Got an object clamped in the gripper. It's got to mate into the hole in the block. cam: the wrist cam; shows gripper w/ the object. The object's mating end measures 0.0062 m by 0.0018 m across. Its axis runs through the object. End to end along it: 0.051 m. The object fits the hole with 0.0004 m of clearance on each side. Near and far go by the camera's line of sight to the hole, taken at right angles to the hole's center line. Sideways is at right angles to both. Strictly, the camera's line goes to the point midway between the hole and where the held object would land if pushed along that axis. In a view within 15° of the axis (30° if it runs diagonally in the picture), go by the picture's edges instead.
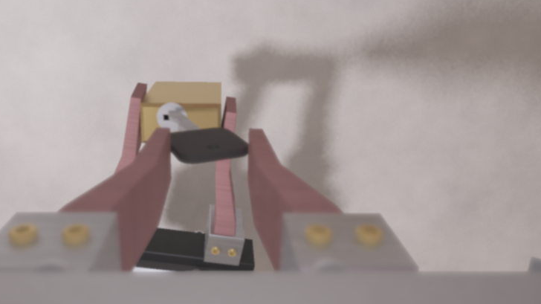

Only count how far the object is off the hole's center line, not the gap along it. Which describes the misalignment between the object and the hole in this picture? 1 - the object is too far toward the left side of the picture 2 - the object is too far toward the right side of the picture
1
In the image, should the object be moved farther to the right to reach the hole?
Yes
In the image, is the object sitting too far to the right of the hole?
No
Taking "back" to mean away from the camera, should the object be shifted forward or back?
back
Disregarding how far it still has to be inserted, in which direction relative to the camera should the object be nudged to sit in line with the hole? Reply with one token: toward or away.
away
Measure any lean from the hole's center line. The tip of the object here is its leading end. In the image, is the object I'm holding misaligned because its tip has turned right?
No
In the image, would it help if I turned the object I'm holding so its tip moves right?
Yes
